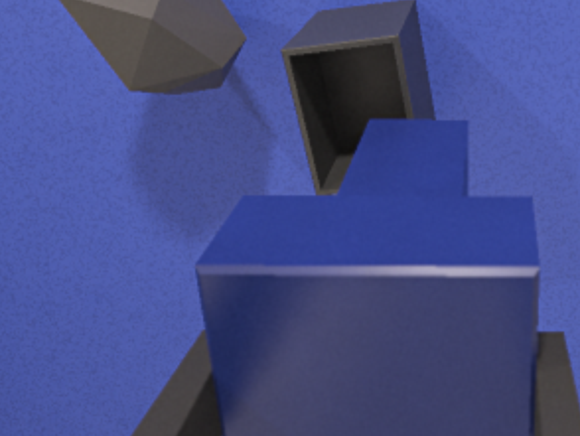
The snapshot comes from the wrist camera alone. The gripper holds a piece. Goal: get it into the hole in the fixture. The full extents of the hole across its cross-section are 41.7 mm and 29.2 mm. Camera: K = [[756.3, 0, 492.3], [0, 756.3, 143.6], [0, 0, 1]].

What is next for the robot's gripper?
Turn the piece 8° counterclockwise, as seen from its back end. Move the piece 23.2 mm left and 8.4 mm towards the camera. Then push it straight in.

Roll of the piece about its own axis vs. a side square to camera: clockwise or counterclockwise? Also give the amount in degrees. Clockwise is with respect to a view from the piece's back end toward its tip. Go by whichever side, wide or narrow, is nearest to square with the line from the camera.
12° counterclockwise

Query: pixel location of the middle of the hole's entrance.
(355, 119)

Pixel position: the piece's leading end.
(421, 185)

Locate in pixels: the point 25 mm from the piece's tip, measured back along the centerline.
(412, 228)

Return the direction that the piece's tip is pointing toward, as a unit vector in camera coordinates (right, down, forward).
[0.00, -0.38, 0.93]

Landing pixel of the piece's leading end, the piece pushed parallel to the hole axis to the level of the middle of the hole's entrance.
(424, 169)

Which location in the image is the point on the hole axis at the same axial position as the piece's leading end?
(348, 133)
